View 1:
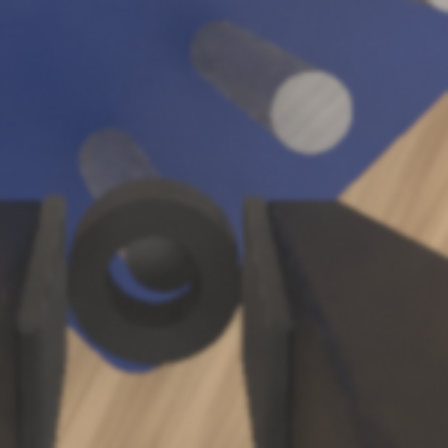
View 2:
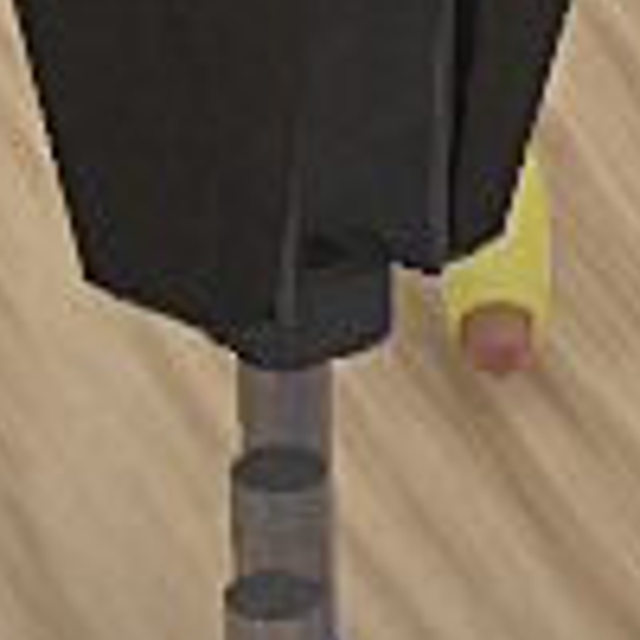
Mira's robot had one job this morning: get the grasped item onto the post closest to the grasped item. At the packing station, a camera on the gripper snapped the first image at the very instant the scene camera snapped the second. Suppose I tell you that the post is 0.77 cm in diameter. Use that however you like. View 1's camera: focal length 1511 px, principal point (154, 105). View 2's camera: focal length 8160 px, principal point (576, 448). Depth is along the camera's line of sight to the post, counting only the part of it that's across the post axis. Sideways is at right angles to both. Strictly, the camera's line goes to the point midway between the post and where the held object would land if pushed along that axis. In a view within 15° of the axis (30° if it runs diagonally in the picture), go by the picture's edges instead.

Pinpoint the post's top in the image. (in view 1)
(165, 253)
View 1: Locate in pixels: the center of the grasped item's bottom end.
(154, 257)
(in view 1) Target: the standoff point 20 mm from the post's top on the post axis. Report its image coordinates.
(203, 316)
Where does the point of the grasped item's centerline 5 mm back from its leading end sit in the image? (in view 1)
(154, 276)
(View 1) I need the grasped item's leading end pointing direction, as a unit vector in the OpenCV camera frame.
[0.00, -0.24, 0.97]
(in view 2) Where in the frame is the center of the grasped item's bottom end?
(295, 328)
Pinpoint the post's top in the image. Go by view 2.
(284, 349)
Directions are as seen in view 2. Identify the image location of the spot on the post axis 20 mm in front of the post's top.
(279, 132)
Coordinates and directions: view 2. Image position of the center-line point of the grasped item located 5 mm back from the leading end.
(296, 270)
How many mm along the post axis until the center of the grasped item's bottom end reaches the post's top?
1.4 mm
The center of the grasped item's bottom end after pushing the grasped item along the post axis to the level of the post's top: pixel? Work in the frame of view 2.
(295, 343)
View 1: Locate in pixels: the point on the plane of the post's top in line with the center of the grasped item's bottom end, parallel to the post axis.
(152, 253)
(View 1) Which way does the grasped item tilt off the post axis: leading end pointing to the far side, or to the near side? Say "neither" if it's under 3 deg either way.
neither
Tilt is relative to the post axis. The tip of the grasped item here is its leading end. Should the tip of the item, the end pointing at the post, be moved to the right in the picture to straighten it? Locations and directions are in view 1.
No
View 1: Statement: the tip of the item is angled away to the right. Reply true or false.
true
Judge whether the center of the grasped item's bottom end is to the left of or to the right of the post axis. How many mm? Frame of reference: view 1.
1.1 mm left
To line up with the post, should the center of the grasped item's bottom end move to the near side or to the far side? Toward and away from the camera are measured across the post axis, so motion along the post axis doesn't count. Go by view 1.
Far side
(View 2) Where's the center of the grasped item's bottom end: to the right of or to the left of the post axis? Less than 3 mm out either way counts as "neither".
neither
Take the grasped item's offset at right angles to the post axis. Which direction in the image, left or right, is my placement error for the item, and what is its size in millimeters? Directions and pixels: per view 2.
Right, 0.9 mm
